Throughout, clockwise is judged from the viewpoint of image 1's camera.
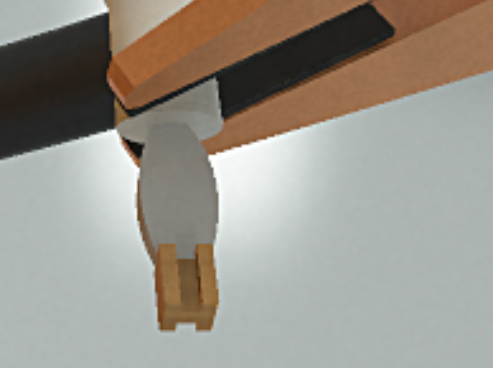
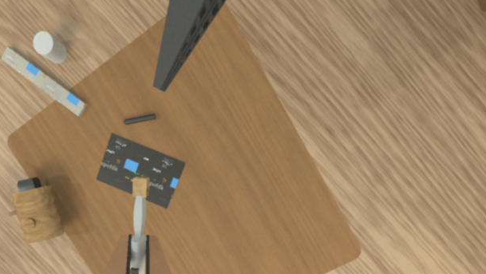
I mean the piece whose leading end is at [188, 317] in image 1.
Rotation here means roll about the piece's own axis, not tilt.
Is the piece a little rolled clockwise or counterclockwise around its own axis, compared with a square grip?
clockwise
